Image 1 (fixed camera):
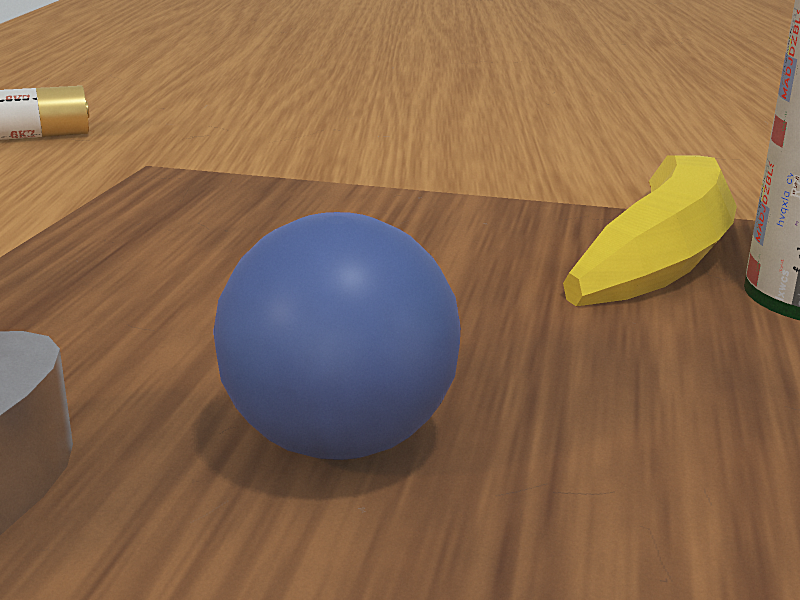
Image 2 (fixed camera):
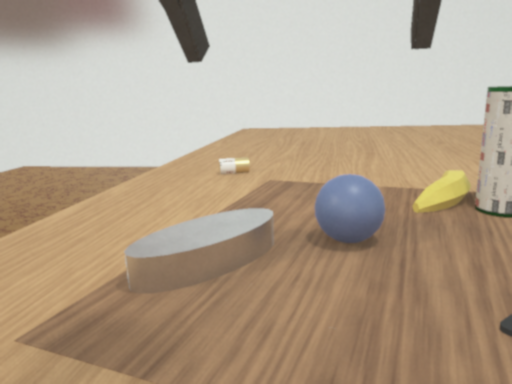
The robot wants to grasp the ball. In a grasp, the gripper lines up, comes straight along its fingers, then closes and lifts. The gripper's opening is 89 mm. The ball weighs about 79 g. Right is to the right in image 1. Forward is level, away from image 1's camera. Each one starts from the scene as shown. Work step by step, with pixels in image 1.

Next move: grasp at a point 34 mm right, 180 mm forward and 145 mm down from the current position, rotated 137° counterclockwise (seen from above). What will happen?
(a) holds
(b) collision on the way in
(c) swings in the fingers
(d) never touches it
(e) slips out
Open fingertips: (256, 333) and (464, 466)
Their height above the table: 14 mm
Way in: clear.
The fingers overlap it by 44 mm from their tips.
Width at the pads: 61 mm
Once gripped, the pads press on it about 10° from head-on.
Weight: about 79 g
Center of mass: (338, 335)
The pads can hold that.
Answer: a

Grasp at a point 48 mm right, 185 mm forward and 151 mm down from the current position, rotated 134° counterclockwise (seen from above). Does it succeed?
Open fingertips: (314, 342) and (511, 480)
Their height above the table: 8 mm
Way in: clear.
The fingers overlap it by 33 mm from their tips.
They meet a corner or a slope.
That's too steep for friction to hold.
Answer: No

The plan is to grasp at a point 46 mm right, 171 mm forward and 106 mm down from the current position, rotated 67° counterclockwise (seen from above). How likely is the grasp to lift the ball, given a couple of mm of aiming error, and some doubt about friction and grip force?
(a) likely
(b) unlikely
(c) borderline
Open fingertips: (287, 345) and (474, 221)
Their height above the table: 53 mm
Way in: clear.
The fingers overlap it by 5 mm from their tips.
They meet a corner or a slope.
That's too steep for friction to hold.
Answer: b
